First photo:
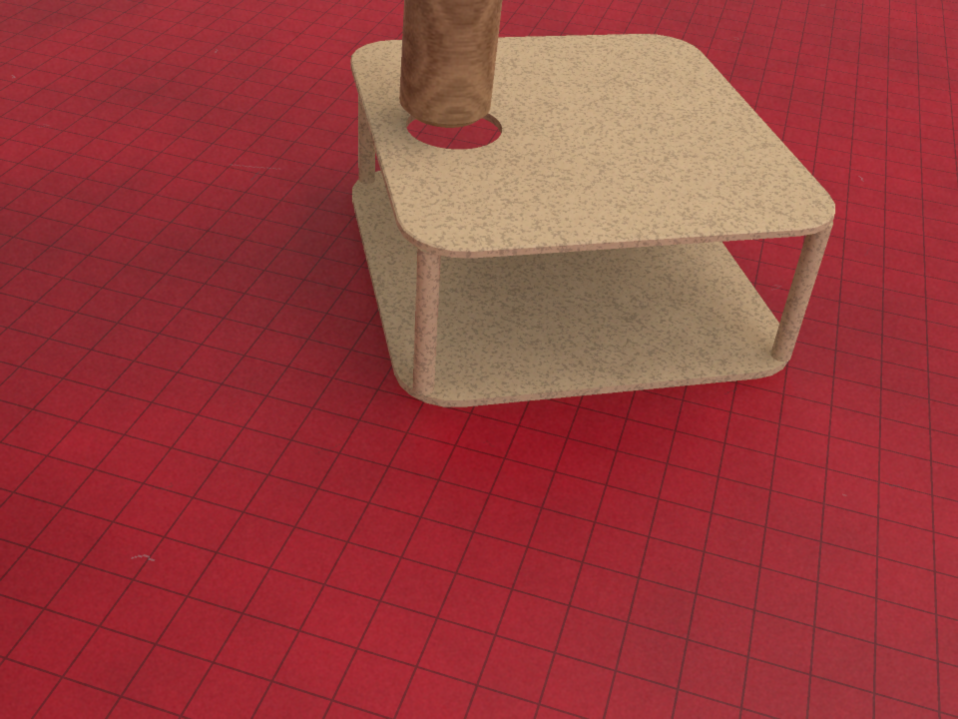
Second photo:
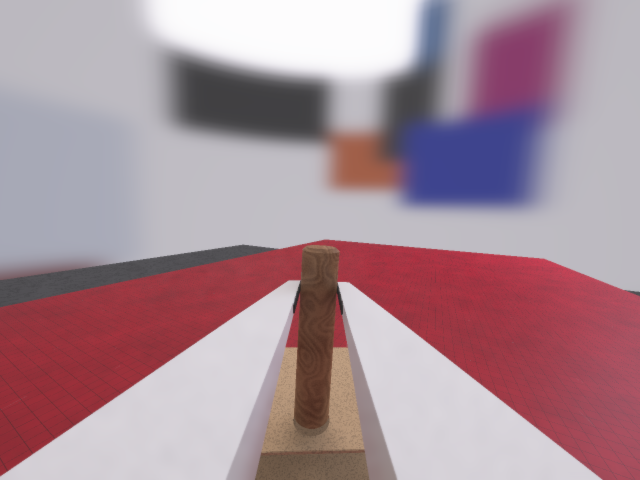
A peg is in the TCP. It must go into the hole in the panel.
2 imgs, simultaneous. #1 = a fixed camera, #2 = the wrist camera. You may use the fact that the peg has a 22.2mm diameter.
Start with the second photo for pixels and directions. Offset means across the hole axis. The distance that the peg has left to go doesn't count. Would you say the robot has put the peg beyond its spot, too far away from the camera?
No
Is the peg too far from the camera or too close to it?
Too close to the camera, by 2.6 mm.
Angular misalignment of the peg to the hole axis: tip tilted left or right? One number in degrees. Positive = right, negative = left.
-1
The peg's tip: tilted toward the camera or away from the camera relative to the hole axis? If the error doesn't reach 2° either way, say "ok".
ok
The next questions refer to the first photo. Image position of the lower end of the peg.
(444, 109)
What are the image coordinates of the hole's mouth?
(454, 126)
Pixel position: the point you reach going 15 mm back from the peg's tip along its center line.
(449, 51)
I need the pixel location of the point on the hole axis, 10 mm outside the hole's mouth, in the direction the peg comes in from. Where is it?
(456, 88)
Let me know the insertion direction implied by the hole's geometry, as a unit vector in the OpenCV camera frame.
[-0.06, 0.78, 0.63]
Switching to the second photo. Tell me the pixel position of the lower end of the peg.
(311, 416)
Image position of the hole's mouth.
(311, 418)
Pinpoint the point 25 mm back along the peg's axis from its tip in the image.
(313, 379)
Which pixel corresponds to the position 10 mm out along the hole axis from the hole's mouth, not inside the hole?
(311, 405)
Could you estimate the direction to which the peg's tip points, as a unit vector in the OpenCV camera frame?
[-0.06, 0.99, 0.09]
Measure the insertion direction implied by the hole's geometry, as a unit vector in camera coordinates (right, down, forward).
[-0.03, 0.99, 0.12]
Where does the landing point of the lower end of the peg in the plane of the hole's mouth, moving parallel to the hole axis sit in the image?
(311, 422)
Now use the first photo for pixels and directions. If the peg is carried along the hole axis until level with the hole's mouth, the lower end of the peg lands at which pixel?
(443, 126)
